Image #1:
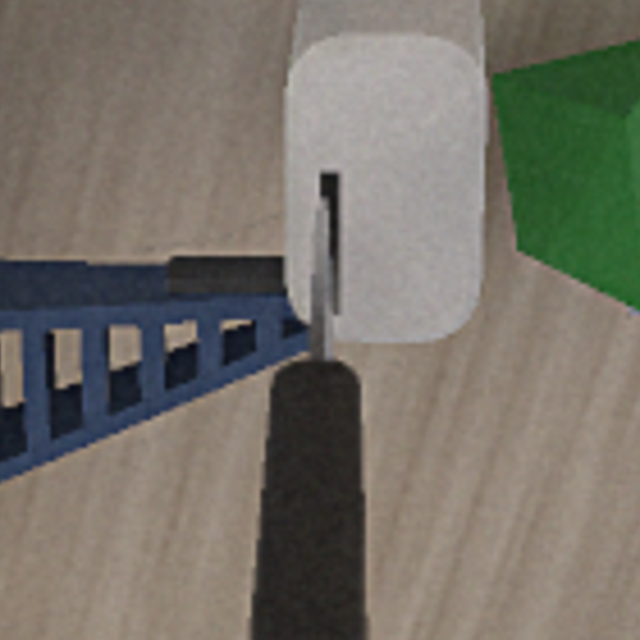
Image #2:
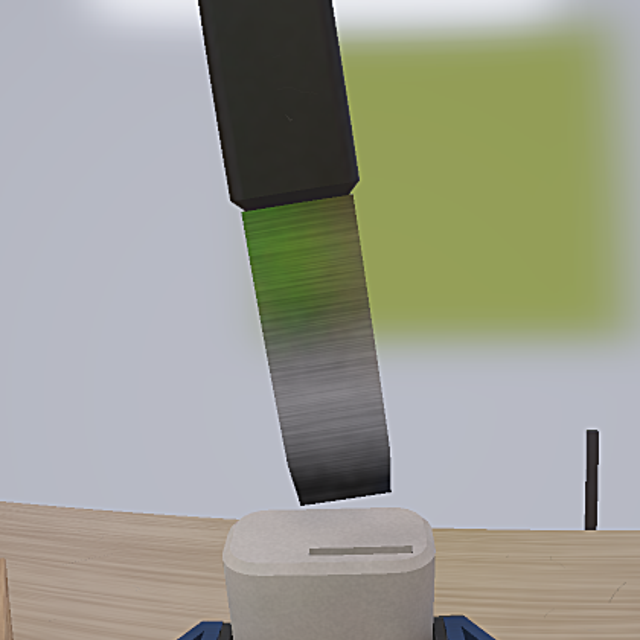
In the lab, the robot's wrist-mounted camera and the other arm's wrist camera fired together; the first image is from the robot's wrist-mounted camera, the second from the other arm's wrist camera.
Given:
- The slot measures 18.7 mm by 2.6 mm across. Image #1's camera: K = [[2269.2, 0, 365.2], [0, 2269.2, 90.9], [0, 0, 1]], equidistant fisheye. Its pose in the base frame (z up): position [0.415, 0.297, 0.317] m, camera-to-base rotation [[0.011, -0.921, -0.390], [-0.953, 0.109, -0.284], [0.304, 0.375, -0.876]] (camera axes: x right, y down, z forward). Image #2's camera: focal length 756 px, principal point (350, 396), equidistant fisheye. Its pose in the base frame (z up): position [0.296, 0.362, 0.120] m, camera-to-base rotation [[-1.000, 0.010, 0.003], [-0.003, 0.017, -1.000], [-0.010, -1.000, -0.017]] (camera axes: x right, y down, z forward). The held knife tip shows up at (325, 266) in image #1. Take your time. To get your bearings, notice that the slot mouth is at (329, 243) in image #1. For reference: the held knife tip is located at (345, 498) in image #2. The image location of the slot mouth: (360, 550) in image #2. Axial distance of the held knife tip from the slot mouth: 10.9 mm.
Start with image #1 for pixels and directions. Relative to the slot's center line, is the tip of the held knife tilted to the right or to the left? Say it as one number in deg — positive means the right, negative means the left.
-1

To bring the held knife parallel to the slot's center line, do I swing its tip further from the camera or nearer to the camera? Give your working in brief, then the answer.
Tip at (325, 266)
50 mm back along its center line: (319, 448)
If it were straight, that would be at (305, 505)
The difference has a component of 55.3 px nearer to the camera
At about 9.16 px/mm, that's 55.3 / 9.16 = 6.0 mm
Its tail end leans asin(6.0 / 50) = 7° that way, so its tip points further from the camera
Final answer: Nearer

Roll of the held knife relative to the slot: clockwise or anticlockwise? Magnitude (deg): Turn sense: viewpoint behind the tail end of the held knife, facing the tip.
Anticlockwise, 2 deg

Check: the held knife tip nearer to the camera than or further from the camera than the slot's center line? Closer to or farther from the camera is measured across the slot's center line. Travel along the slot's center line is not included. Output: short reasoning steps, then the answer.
Image #1: tip at (325, 266), slot at (329, 243)
Image #2: tip at (345, 498), slot at (360, 550)
Let g be the gap along the axis, d the offset away from image #1's camera, and s the offset to the right in image #1
s ≈ -0.2 mm
In image #1 it looks 2.6 mm out along the axis: 0.44 g + 0.9 d = 2.6
In image #2 it looks 9.2 mm out along the axis: 0.85 g - 0.04 d + 0.52 s = 9.2
Solving: g = 10.8 mm, d = -2.4 mm
Final answer: Nearer

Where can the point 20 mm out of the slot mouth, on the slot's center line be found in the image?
(323, 323)

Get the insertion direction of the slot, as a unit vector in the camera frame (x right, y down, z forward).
[0.02, -0.37, 0.93]

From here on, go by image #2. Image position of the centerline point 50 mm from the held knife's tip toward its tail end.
(298, 209)

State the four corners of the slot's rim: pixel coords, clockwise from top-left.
(309, 548), (411, 545), (412, 552), (308, 555)

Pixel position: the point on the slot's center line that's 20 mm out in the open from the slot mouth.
(358, 450)

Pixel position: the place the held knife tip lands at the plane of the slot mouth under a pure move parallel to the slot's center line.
(347, 551)

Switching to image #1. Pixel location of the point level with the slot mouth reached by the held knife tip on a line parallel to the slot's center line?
(329, 225)
